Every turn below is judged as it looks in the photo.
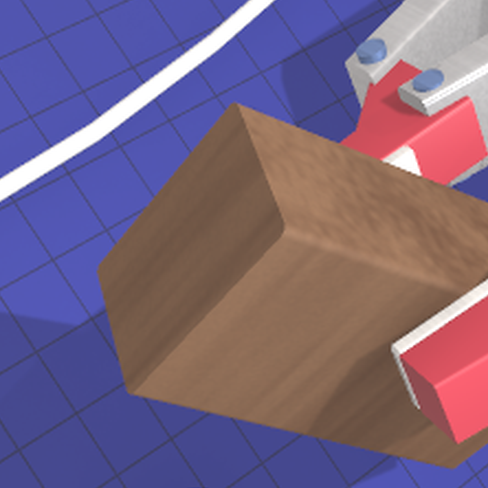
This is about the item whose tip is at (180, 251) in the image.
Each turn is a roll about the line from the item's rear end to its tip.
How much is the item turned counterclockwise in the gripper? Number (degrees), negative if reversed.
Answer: -21
